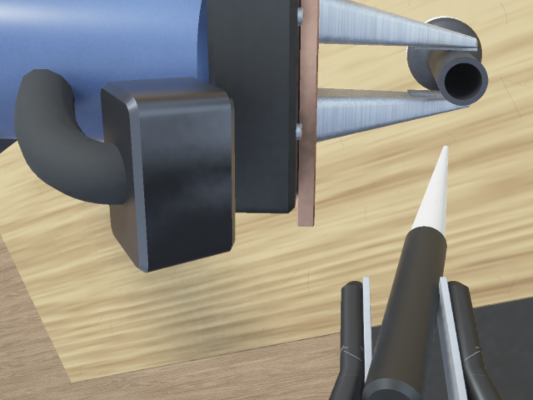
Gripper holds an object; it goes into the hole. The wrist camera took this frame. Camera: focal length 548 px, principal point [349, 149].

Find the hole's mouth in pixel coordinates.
[463, 81]

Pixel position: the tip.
[445, 148]

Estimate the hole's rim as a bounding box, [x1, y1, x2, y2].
[444, 62, 482, 99]

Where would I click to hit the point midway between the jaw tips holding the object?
[403, 291]

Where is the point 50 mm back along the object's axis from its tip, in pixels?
[428, 231]

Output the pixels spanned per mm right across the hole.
3.4

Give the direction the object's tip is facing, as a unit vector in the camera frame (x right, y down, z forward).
[0.24, -0.38, 0.89]

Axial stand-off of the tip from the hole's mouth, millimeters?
Can't tell exactly when looking along the axis: about 0 to 3 mm. A side view would help.

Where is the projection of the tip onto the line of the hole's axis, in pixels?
[463, 81]

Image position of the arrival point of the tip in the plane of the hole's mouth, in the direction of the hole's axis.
[445, 147]

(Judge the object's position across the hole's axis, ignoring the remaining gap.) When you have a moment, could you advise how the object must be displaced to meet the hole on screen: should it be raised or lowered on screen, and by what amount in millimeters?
Raised, 21 mm

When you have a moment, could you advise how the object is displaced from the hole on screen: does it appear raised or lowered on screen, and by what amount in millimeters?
Lowered, 21 mm

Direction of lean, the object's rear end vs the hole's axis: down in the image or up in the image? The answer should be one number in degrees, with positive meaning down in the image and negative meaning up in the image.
+7

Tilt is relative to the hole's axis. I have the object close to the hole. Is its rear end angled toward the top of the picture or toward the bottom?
Bottom

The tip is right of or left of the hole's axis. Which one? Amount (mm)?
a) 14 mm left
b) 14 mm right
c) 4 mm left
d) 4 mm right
c

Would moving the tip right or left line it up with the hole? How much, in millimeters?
right, 4 mm
